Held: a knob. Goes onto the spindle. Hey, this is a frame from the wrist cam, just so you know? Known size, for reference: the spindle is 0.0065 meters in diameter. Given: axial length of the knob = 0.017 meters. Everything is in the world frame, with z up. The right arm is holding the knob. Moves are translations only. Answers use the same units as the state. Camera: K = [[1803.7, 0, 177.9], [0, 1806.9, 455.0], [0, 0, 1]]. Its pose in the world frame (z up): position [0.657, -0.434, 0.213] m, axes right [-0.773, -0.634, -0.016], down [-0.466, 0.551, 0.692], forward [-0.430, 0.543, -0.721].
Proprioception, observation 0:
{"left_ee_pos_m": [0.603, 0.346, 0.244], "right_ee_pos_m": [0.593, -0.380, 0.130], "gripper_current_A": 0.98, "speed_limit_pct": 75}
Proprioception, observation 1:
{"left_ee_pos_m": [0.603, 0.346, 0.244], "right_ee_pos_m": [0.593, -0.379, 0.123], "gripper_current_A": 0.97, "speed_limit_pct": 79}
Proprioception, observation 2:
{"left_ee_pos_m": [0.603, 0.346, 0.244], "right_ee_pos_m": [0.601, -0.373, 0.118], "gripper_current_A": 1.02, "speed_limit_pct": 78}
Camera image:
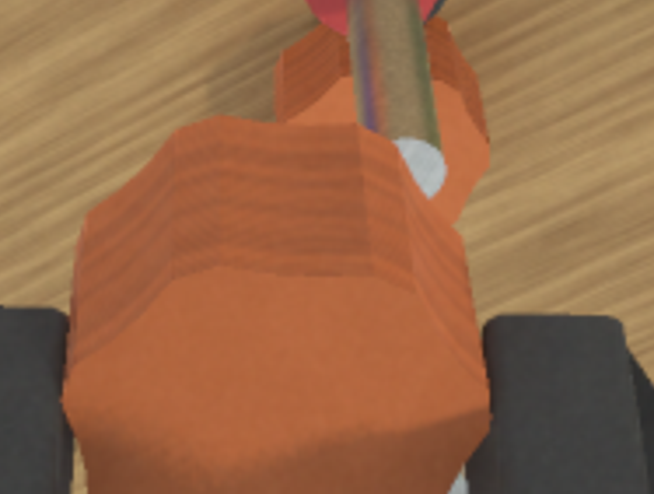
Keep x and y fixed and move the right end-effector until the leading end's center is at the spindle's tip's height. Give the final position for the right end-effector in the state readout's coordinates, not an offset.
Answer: [0.601, -0.373, 0.104]
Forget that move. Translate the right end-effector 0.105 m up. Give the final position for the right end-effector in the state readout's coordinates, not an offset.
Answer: [0.601, -0.373, 0.223]
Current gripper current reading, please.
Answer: 1.02 A
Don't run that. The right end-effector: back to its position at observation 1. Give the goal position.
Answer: [0.593, -0.379, 0.123]
